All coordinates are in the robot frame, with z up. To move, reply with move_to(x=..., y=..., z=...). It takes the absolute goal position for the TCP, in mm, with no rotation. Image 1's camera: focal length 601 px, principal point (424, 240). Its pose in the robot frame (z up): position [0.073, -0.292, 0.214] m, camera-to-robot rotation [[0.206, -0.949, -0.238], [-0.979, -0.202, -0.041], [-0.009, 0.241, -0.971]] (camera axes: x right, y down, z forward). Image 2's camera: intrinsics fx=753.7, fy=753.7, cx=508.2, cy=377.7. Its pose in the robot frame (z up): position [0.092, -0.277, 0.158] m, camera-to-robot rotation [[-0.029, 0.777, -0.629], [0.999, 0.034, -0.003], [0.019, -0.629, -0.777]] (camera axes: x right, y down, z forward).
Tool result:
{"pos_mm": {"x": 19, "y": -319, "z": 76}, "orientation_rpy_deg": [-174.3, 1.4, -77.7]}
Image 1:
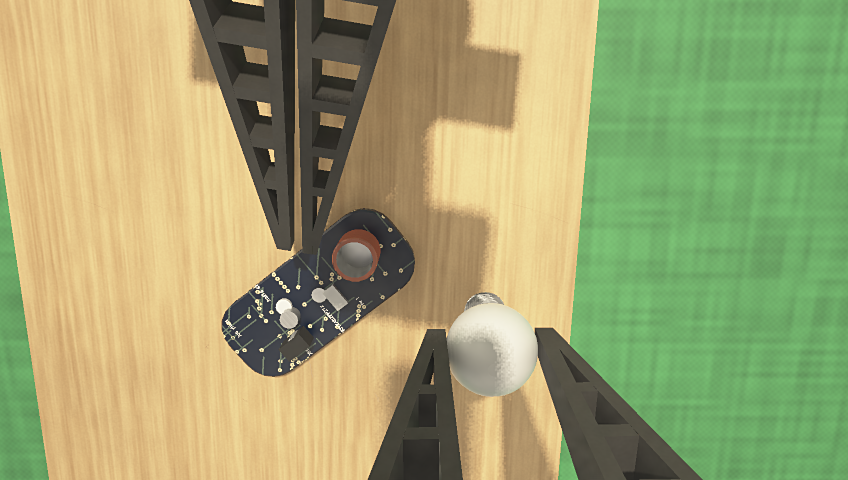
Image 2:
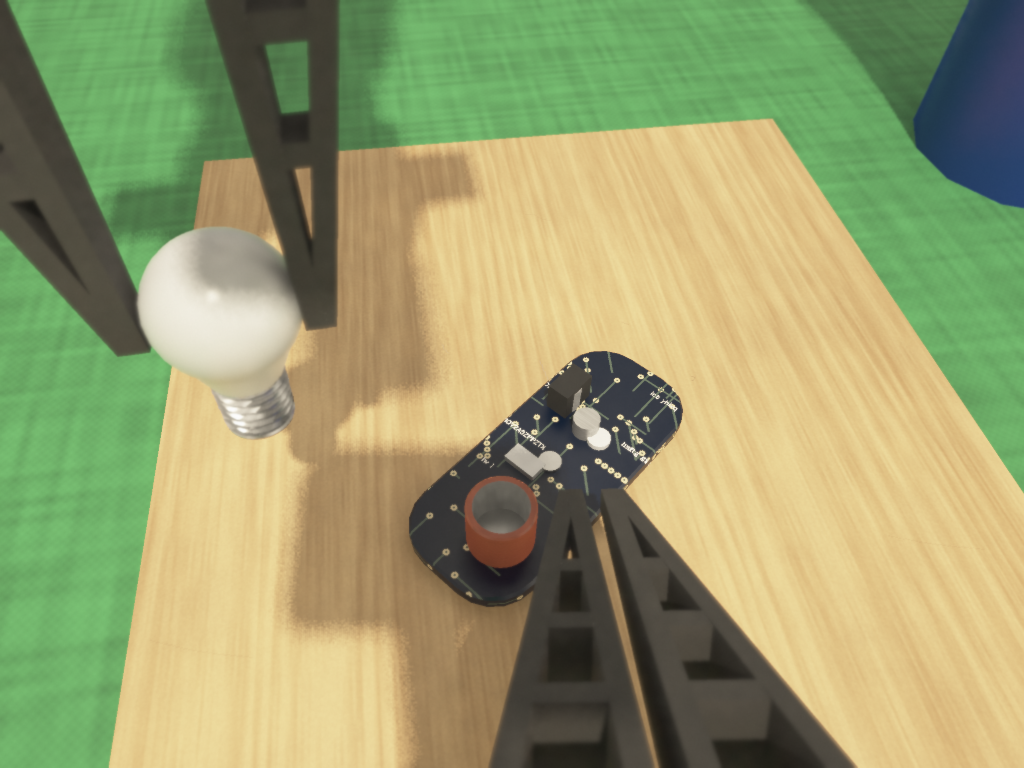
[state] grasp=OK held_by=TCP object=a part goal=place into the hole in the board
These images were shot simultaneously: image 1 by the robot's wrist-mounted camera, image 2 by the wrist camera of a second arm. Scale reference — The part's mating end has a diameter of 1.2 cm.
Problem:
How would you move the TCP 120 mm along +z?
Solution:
move_to(x=19, y=-319, z=196)
